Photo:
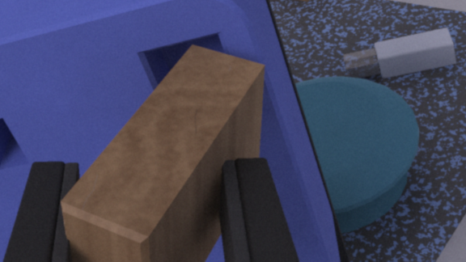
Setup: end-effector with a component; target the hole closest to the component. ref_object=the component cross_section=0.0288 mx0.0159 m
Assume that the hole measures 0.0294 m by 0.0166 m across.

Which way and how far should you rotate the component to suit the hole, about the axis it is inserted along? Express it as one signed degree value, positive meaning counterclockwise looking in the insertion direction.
+18°

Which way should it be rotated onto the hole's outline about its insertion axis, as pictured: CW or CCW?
CCW

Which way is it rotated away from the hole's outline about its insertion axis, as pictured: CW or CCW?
CW

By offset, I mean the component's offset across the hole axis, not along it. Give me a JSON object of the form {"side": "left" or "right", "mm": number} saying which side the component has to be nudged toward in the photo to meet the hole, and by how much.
{"side": "left", "mm": 5.9}

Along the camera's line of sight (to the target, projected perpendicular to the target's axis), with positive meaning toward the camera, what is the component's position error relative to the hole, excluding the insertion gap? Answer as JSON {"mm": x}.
{"mm": 2.0}

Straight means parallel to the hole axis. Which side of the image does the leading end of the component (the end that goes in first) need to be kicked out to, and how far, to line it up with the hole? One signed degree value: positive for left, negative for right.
24°

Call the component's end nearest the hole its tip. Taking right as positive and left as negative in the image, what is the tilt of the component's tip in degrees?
24°
